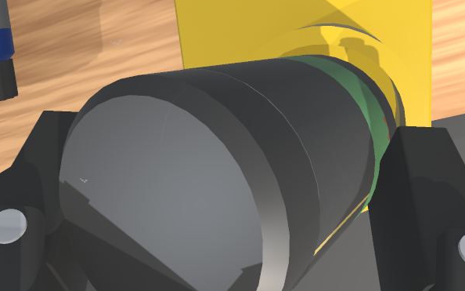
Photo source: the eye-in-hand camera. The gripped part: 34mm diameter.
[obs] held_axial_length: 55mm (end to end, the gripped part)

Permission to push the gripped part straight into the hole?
No. Tilt the gripped part's back end 16.9° right, pivoting on its leading end. Then guide it straight in.
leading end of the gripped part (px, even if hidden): (314, 137)
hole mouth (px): (317, 129)
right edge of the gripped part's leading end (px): (388, 147)
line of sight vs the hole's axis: 13.1°
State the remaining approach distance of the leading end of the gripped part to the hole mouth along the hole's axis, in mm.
Hard to tell from nearly end-on: roughly 6 to 18 mm. A look from the side would settle it.
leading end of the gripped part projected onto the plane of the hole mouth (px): (318, 122)
